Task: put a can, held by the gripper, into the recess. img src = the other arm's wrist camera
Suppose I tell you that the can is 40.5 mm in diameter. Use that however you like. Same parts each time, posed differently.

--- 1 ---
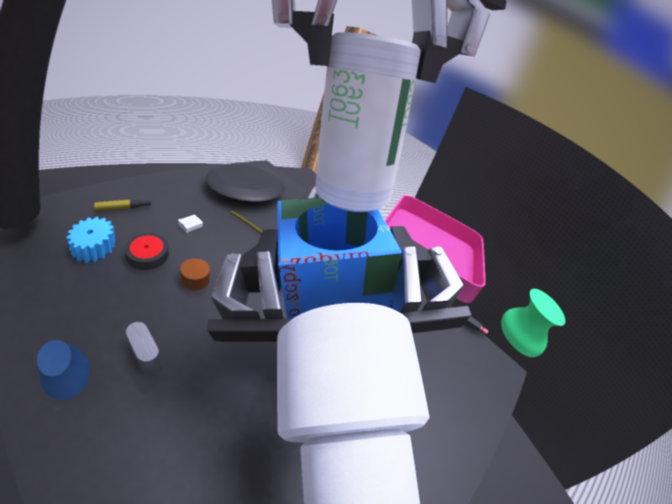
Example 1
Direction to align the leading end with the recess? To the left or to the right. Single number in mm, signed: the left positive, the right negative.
8
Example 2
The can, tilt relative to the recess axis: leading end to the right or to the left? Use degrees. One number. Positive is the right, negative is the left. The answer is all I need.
-5
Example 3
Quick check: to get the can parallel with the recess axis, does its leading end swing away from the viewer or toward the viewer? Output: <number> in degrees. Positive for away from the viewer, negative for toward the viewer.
1
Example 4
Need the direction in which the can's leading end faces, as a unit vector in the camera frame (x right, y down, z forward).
[-0.11, 0.78, 0.61]
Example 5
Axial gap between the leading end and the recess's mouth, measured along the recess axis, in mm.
10 mm

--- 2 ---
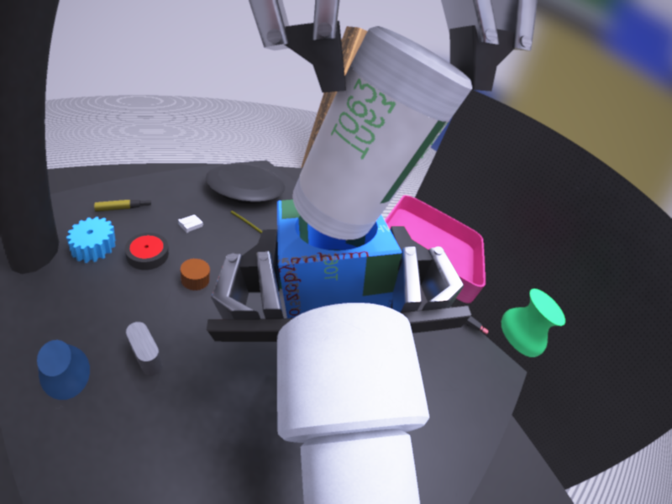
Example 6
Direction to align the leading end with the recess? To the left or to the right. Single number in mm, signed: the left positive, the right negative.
-2
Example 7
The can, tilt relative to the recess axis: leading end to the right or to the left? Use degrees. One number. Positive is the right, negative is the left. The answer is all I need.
-22
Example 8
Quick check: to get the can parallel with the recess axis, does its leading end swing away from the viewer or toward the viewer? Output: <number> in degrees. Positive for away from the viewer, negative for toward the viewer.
-12
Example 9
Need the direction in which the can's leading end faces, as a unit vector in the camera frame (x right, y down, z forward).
[-0.39, 0.58, 0.72]
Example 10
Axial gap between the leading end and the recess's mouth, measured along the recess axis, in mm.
13 mm

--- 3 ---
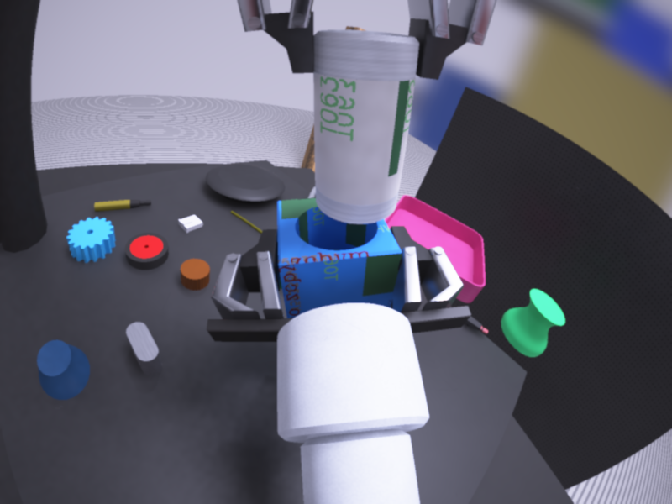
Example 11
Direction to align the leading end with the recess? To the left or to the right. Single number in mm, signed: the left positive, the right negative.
9
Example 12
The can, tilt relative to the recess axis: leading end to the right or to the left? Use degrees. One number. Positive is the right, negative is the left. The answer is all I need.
-1
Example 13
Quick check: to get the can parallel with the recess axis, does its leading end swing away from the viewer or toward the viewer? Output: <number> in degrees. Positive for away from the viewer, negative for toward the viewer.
-5
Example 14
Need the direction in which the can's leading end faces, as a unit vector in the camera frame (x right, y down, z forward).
[-0.02, 0.71, 0.70]
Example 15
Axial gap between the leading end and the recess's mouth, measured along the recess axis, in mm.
12 mm

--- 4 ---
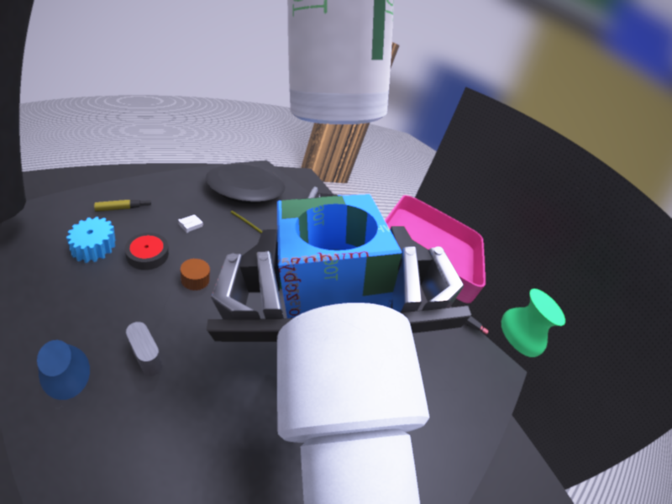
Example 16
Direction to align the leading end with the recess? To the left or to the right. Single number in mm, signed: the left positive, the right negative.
0
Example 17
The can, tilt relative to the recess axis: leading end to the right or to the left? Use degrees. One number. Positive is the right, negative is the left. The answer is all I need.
0
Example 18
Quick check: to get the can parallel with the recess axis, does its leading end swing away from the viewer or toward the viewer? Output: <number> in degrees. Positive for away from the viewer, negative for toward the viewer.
0
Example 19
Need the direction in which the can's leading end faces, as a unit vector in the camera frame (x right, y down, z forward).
[-0.01, 0.77, 0.63]
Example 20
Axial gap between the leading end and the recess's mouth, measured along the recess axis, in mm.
57 mm

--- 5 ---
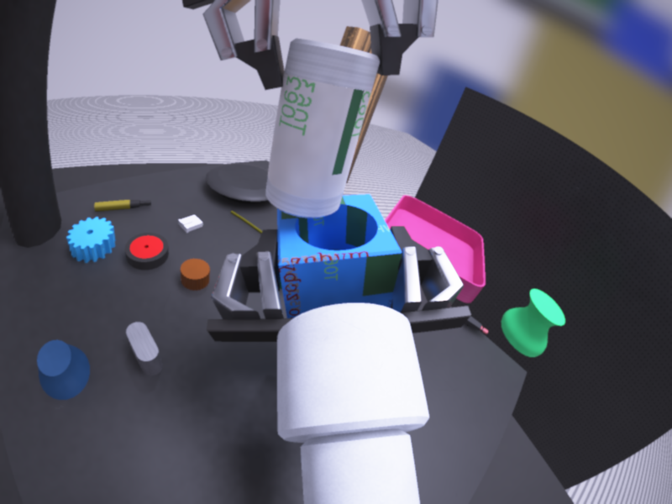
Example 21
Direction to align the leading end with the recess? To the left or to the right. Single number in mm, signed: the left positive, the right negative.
-18
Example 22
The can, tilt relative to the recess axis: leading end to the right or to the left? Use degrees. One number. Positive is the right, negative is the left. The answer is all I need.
-12
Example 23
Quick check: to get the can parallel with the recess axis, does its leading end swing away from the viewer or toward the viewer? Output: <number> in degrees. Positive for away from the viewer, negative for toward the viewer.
0
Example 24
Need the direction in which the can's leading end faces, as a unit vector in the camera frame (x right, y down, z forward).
[-0.23, 0.76, 0.61]
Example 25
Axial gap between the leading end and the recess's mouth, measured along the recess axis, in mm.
7 mm

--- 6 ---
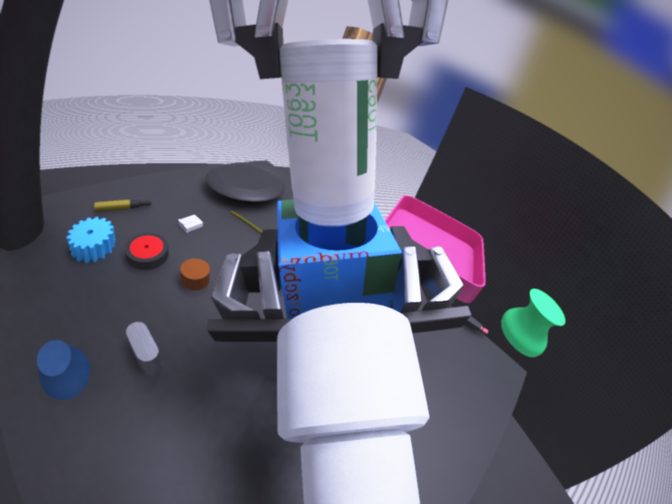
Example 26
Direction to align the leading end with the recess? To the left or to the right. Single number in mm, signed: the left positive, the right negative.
-1
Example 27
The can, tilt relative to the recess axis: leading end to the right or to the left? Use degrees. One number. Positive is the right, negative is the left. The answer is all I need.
2
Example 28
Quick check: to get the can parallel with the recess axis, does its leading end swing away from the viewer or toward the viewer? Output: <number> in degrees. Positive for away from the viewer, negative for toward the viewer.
1
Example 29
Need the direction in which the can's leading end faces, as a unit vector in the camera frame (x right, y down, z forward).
[0.03, 0.78, 0.62]
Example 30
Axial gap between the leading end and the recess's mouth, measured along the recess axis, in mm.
8 mm
